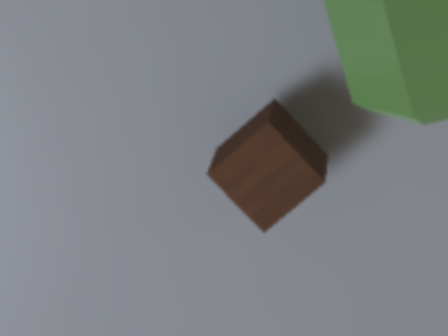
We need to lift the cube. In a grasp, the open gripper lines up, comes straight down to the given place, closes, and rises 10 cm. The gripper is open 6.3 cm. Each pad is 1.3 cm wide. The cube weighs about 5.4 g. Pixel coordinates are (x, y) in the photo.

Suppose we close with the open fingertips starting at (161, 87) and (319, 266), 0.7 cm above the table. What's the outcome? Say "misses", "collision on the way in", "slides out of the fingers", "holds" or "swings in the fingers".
holds
